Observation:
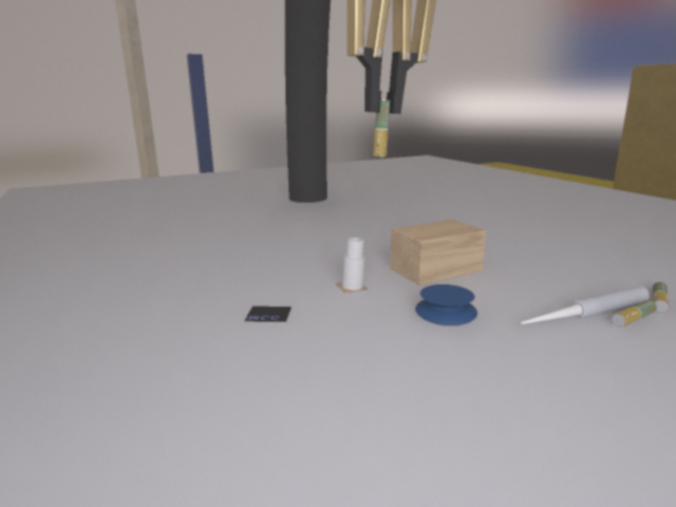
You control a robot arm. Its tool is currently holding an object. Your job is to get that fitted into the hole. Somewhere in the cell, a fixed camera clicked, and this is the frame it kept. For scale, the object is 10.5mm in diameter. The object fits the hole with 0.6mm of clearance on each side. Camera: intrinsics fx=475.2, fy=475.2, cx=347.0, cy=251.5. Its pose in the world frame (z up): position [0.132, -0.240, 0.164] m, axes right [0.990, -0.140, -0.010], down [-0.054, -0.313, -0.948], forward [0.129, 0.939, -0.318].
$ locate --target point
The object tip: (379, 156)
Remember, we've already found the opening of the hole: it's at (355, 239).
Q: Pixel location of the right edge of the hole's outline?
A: (362, 240)

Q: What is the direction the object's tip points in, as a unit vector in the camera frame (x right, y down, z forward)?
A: [-0.06, 0.96, 0.28]

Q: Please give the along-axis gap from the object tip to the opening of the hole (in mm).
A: 72.0 mm

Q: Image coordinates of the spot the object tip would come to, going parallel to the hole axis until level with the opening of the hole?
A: (372, 240)

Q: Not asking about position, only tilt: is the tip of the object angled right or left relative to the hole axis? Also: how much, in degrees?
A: Right, 0.3°

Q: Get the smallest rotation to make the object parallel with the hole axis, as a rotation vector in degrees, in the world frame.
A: [1, 0, 0]

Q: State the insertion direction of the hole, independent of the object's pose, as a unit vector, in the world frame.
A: [-0.08, -0.02, -1.00]

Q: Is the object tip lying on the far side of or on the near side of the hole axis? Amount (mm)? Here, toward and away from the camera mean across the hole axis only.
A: Can't tell exactly from this view: probably between 7.0 mm to the near side and 8.0 mm to the far side. A closer look or another angle would help.

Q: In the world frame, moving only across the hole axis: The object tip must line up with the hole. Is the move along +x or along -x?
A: -x

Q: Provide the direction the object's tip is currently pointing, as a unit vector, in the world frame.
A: [-0.07, -0.03, -1.00]

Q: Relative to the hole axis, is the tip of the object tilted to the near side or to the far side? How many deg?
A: Near side, 0.5°

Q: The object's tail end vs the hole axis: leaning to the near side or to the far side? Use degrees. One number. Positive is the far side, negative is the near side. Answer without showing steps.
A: 0.5

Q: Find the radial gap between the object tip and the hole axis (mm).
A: 14.8 mm
